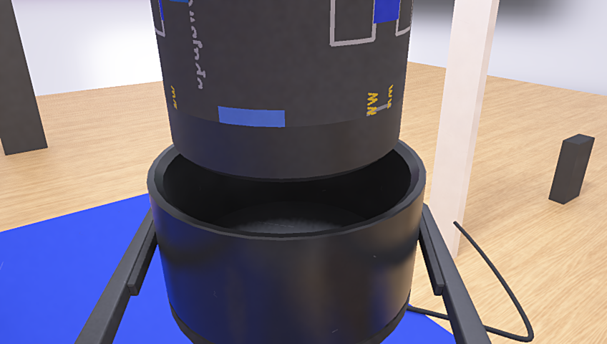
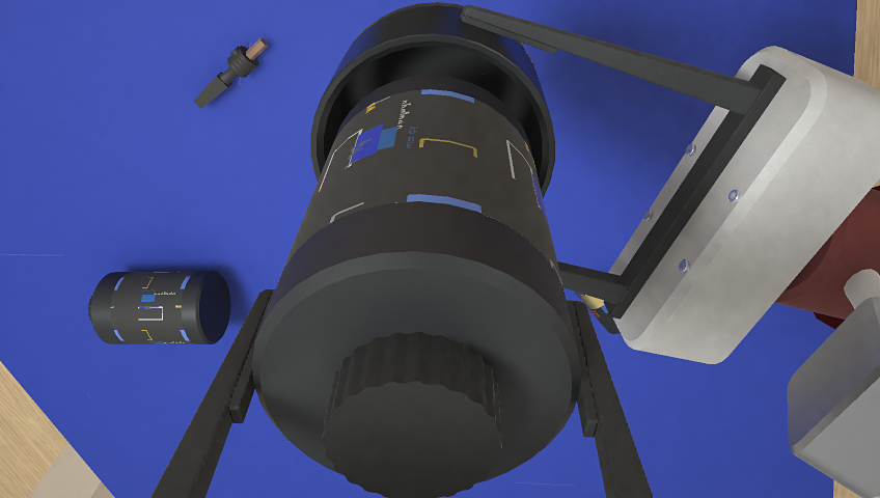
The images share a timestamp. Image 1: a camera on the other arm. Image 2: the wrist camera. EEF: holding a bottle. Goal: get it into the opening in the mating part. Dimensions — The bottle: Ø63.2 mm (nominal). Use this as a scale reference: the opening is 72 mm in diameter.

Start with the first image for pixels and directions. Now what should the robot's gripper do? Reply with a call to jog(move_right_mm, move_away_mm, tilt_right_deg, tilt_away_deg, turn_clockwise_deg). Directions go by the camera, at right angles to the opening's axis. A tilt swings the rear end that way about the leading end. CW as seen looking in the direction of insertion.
jog(0.1, 0.3, 0, 1, 0)
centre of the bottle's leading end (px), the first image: (287, 132)
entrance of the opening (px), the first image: (288, 159)
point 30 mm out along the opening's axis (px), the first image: (285, 57)
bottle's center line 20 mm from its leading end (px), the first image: (285, 62)
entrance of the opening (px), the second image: (432, 159)
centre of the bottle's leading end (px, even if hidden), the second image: (432, 171)
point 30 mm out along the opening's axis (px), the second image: (428, 203)
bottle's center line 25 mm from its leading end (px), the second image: (429, 211)
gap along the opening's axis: 8.7 mm
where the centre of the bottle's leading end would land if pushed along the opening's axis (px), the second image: (433, 159)
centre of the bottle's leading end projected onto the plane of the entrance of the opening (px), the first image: (287, 160)
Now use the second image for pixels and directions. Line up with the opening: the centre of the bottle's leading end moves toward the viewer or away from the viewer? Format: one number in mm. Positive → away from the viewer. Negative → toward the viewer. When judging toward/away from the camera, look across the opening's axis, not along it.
-0.2
